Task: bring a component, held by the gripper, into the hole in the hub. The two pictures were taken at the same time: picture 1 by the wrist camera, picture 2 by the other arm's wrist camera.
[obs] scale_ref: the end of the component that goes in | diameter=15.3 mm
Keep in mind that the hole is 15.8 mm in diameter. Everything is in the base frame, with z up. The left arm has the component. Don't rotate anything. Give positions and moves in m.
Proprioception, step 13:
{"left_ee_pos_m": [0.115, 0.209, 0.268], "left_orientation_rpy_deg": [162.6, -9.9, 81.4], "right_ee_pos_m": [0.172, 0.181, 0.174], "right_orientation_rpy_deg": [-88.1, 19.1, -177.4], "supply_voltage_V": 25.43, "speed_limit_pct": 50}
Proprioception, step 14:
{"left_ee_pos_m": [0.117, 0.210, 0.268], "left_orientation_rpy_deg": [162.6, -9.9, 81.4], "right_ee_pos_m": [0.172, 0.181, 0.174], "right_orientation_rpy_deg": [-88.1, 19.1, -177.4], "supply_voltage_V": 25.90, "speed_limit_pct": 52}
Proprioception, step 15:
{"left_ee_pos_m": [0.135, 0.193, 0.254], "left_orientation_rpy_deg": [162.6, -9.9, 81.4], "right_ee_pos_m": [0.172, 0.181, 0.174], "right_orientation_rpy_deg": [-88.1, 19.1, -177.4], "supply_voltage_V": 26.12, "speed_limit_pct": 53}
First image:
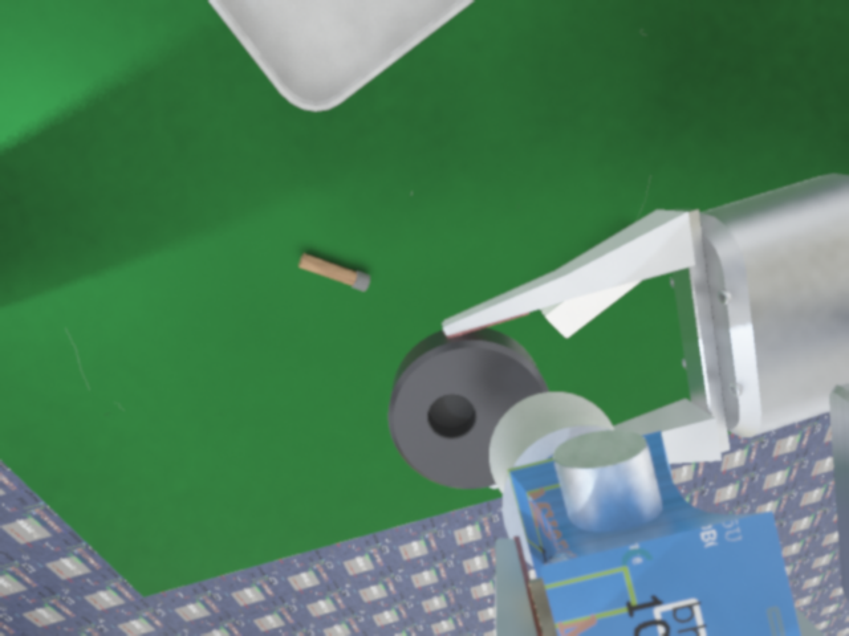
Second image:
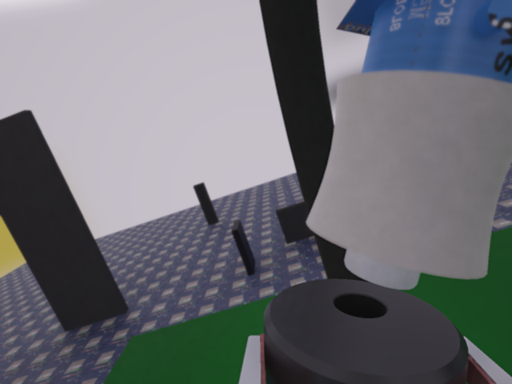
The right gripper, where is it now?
[0.172, 0.181, 0.174]
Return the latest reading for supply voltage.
26.12 V
